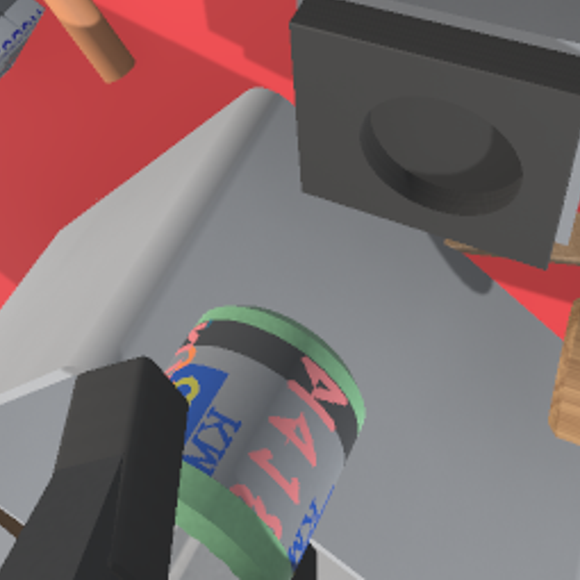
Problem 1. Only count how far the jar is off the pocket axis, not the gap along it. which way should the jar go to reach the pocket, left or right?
right

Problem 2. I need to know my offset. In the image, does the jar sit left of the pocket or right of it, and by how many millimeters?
Left of it, 9 mm

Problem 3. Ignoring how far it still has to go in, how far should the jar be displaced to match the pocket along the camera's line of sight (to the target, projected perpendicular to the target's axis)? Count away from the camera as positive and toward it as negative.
+1 mm

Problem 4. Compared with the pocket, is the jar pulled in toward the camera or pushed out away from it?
Pulled in

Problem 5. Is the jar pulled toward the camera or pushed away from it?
pulled

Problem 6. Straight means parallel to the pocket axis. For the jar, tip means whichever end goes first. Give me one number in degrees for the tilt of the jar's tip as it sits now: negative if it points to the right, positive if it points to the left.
-4°

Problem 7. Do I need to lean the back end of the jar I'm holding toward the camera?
No.

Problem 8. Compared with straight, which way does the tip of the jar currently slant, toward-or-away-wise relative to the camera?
Away from the camera

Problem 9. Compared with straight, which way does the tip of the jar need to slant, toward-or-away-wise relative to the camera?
Toward the camera
